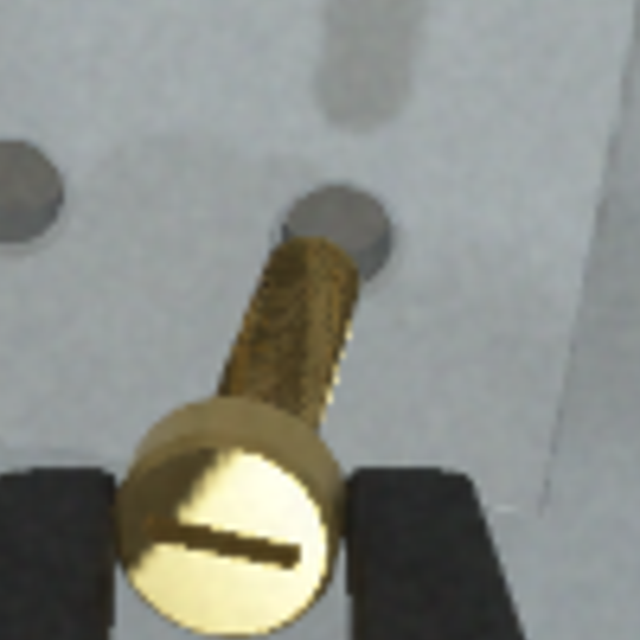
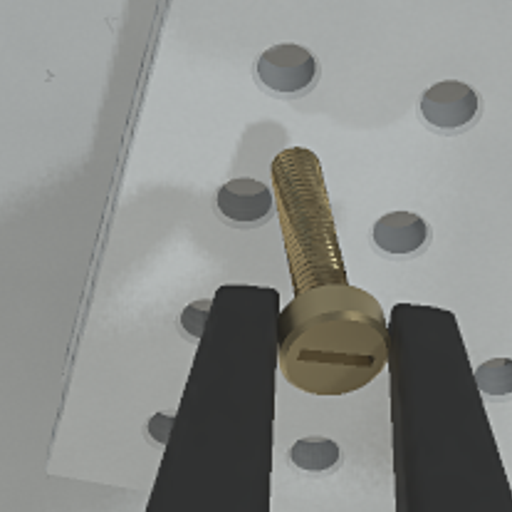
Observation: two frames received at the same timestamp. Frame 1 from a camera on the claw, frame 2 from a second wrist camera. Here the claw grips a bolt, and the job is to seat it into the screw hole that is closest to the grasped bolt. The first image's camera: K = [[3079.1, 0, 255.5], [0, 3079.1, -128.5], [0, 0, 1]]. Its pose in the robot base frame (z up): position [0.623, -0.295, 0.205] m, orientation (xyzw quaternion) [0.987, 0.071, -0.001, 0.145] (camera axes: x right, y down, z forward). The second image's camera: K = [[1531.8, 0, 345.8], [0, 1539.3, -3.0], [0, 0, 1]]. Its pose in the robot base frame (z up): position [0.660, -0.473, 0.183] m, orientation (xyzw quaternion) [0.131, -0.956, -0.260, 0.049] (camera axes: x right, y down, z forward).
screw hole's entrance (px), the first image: (337, 242)
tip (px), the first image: (312, 279)
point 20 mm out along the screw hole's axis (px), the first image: (338, 383)
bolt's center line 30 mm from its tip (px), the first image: (226, 530)
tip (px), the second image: (294, 166)
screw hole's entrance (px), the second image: (286, 71)
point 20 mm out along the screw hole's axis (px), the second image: (284, 170)
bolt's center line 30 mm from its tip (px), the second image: (334, 349)
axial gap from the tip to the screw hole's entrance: 14 mm
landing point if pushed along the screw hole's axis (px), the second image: (295, 97)
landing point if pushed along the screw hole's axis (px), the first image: (313, 187)

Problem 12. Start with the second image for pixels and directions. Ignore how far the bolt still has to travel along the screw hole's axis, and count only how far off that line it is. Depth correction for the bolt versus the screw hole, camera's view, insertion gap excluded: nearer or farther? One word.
nearer

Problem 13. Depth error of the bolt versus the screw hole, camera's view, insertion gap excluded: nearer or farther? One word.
farther

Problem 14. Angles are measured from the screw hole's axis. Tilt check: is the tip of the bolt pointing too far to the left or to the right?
left

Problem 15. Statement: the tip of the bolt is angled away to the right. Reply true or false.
false

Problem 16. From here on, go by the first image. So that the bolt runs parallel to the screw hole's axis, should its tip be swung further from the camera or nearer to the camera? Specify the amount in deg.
0°
